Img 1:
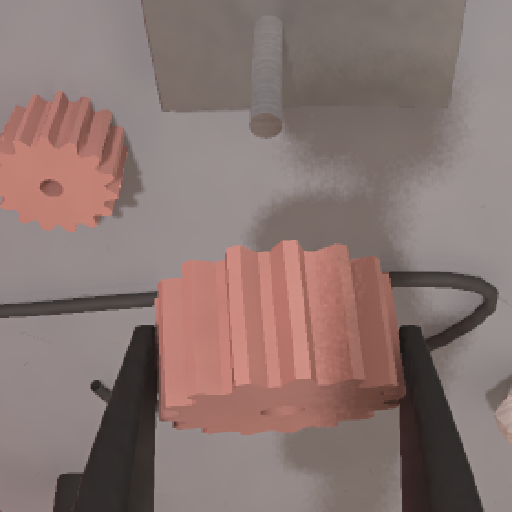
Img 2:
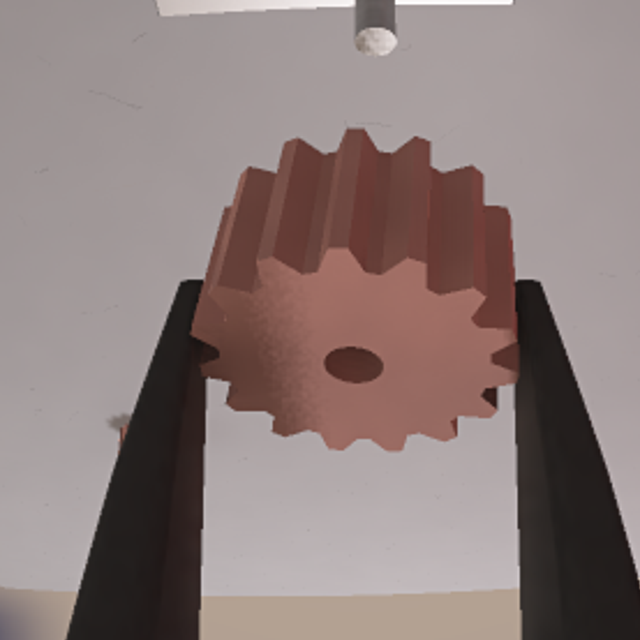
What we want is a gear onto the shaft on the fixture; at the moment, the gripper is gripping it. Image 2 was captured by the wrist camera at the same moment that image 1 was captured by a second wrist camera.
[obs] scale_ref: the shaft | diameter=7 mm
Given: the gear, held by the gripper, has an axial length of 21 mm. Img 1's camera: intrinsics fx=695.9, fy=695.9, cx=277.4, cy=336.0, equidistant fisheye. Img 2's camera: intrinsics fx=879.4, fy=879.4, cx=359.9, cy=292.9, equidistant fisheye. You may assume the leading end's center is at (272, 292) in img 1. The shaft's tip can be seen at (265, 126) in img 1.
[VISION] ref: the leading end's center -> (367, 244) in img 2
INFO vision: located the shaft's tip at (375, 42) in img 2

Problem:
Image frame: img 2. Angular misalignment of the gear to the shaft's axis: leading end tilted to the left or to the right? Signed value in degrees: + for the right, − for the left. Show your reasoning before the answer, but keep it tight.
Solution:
Leading end at (367, 244)
20 mm back along its center line: (354, 359)
If it were straight, that would be at (368, 379)
The difference has a component of 13.4 px to the left
At about 7.95 px/mm, that's 13.4 / 7.95 = 1.7 mm
Its tail end leans asin(1.7 / 20) = 5° that way, so its leading end points to the right
Answer: 5
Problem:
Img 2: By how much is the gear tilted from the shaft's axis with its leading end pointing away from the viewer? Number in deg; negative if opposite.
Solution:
14
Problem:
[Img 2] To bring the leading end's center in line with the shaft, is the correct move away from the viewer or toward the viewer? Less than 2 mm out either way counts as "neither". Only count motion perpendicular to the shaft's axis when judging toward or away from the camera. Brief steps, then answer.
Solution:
Img 2: leading end at (367, 244), shaft at (375, 42)
Img 1: leading end at (272, 292), shaft at (265, 126)
Let g be the gap along the axis, d the offset away from img 2's camera, and s the offset to the right in img 2
s ≈ -1.8 mm
In img 2 it looks 27.8 mm out along the axis: 0.72 g + 0.69 d + 0.01 s = 27.8
In img 1 it looks 28.5 mm out along the axis: 0.65 g - 0.76 d + 0.04 s = 28.5
Solving: g = 41.0 mm, d = -2.5 mm
Answer: away
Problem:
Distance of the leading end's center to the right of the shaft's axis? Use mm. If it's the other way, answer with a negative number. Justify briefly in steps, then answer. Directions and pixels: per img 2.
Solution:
Leading end at (367, 244), shaft at (375, 42)
Gap along the axis ≈ 41.1 mm
Pushed straight on, it lands at (364, 31)
Its miss has a component of 10.9 px to the left
Scale that way ≈ 6.03 px/mm
Offset = 10.9 / 6.03 = 1.8 mm
Answer: -1.8
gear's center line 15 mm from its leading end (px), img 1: (279, 376)
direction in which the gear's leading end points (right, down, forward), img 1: [-0.08, -0.95, 0.31]
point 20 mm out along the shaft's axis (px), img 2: (377, 135)
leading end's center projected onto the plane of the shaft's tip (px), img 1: (274, 135)
